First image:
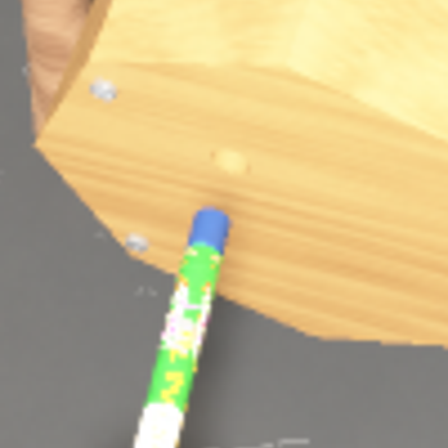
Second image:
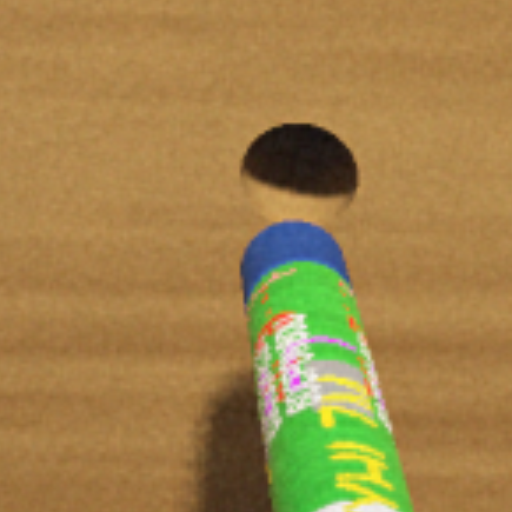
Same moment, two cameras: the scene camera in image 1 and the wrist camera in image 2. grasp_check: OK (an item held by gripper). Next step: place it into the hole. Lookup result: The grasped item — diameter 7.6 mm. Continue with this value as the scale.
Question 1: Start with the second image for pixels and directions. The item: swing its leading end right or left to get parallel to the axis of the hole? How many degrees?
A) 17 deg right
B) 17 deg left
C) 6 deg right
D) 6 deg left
C

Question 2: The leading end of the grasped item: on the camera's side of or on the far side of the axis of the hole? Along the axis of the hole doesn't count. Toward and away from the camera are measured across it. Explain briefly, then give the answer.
The second image: leading end at [292, 266], hole at [299, 176]
The first image: leading end at [213, 216], hole at [230, 161]
Let g be the gap along the axis, d the offset away from the second image's camera, and s the offset to the right in the second image
s ≈ 0.4 mm
In the second image it looks 6.5 mm out along the axis: 0.45 g + 0.89 d = 6.5
In the first image it looks 11.7 mm out along the axis: 0.9 g + 0.44 d - 0.05 s = 11.7
Solving: g = 12.6 mm, d = 1.0 mm
Answer: far side

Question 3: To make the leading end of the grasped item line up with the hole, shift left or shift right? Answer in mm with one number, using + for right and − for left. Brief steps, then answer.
Leading end at [292, 266], hole at [299, 176]
Gap along the axis ≈ 12.6 mm
Pushed straight in, it lands at [303, 187]
Its miss has a component of 5.7 px right
Scale that way ≈ 12.94 px/mm
Offset = 5.7 / 12.94 = 0.4 mm
Answer: -0.4

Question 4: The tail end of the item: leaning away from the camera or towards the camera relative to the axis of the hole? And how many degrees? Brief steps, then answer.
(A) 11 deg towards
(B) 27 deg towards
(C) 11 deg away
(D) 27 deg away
Leading end at [292, 266]
30 mm back along its center line: [324, 423]
If it were straight, that would be at [257, 501]
The difference has a component of 79.6 px towards the camera
At about 13.59 px/mm, that's 79.6 / 13.59 = 5.9 mm
Its tail end leans asin(5.9 / 30) = 11° that way, so its leading end points away from the camera
Answer: A
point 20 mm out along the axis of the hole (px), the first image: [199, 244]
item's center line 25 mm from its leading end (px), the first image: [188, 313]
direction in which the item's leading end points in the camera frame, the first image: [0.14, -0.78, 0.61]
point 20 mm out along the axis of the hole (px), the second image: [280, 304]
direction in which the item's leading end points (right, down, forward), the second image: [-0.14, -0.37, 0.92]
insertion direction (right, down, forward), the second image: [0.00, -0.53, 0.85]
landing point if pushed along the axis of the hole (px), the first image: [232, 164]
